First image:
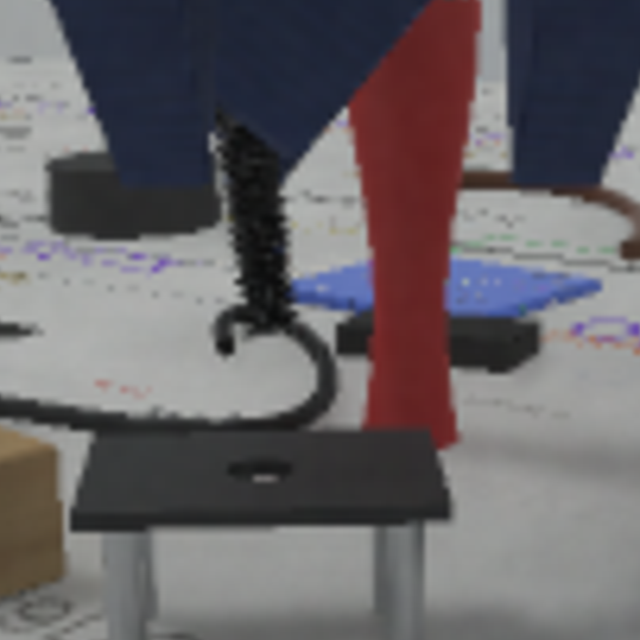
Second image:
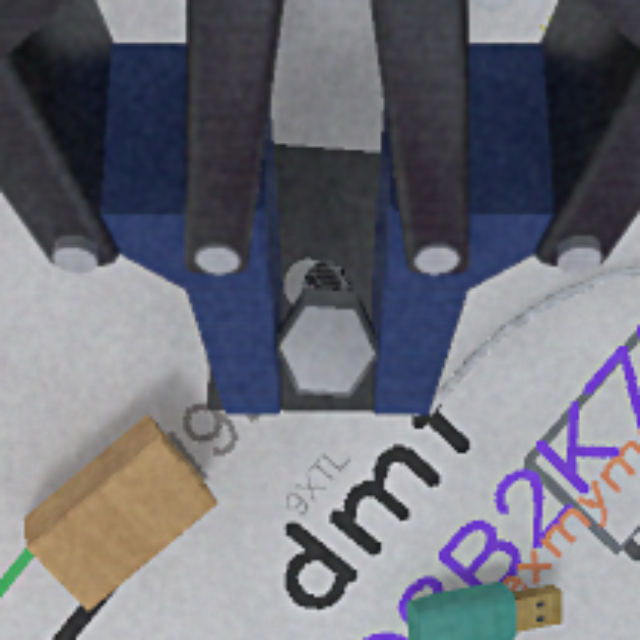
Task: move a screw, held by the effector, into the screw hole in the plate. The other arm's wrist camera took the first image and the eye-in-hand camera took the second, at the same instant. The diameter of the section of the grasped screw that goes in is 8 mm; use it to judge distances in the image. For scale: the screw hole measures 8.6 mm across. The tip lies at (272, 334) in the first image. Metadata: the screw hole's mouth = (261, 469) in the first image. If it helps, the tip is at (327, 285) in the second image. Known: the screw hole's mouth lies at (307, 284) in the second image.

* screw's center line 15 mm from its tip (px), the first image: (256, 212)
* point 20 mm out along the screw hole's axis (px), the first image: (257, 310)
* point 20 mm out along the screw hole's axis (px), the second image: (338, 298)
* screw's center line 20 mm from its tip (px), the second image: (327, 313)
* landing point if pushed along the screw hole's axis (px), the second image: (302, 274)
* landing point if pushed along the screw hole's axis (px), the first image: (274, 466)

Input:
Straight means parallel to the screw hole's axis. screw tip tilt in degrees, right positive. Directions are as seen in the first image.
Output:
6

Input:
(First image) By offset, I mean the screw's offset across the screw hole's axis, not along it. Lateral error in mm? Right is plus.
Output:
1.7 mm

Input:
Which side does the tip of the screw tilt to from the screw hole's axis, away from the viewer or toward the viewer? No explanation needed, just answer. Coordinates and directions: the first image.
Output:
toward

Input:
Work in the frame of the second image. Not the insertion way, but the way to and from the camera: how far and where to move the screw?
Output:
1.6 mm farther from the camera

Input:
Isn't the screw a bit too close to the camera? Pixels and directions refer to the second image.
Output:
Yes
